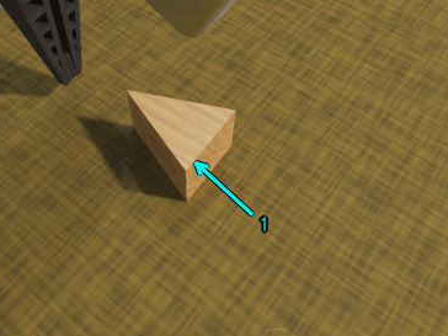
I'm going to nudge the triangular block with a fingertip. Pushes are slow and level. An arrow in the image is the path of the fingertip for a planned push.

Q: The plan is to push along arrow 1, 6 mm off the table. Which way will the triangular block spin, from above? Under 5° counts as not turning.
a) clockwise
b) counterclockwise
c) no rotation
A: c
